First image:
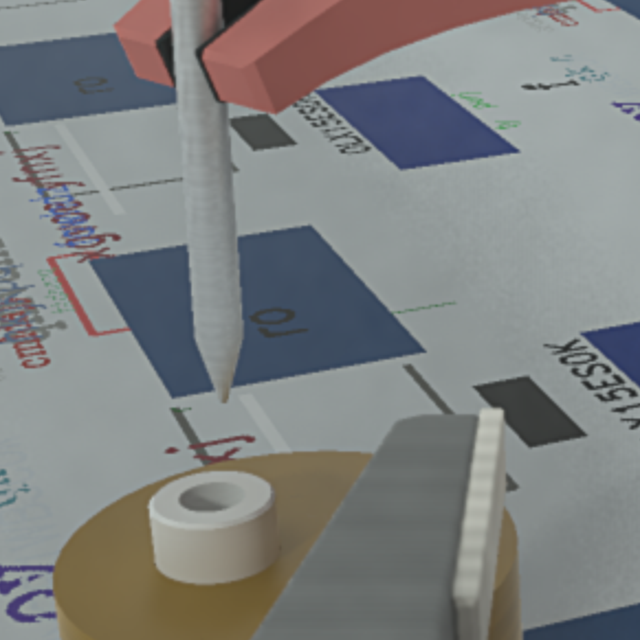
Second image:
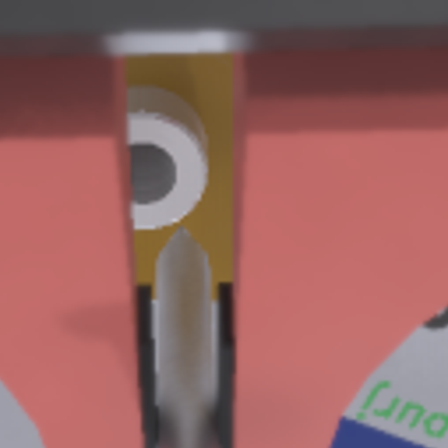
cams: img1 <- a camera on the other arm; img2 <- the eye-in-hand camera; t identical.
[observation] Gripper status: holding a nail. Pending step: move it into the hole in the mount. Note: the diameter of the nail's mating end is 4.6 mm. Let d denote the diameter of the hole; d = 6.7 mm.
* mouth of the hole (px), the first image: [212, 496]
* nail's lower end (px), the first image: [223, 402]
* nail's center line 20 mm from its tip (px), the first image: [210, 207]
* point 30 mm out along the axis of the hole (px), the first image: [181, 217]
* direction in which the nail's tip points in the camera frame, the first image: [-0.01, 0.92, 0.38]
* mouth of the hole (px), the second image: [143, 173]
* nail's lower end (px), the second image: [181, 229]
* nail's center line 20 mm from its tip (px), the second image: [185, 336]
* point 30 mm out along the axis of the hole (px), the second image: [140, 333]
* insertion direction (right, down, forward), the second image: [-0.02, -0.60, 0.80]
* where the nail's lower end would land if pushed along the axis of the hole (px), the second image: [180, 173]
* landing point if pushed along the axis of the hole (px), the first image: [234, 507]
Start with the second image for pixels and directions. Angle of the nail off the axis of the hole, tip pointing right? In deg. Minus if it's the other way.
-0.2
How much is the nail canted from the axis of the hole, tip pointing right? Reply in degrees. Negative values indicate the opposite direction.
-0.2
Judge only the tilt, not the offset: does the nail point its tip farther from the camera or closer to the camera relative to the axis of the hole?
farther
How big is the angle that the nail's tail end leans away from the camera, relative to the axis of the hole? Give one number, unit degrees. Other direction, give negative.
-2.0
